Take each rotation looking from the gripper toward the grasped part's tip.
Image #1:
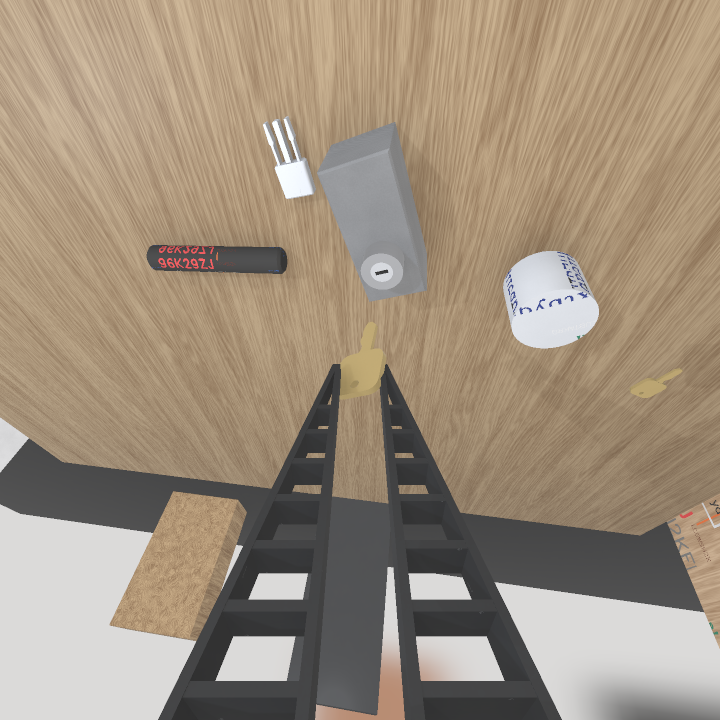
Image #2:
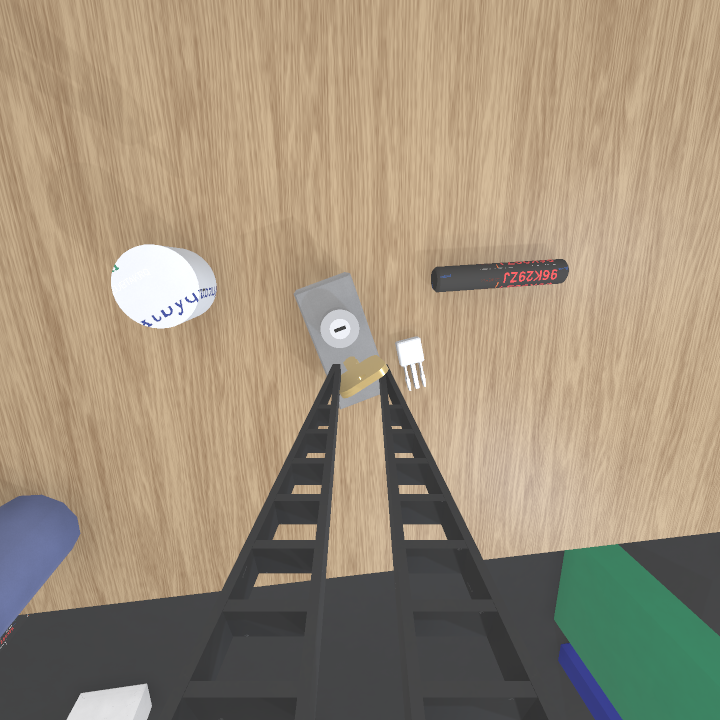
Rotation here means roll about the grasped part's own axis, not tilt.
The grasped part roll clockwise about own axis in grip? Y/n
no
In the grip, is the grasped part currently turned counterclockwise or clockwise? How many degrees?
counterclockwise, 31°
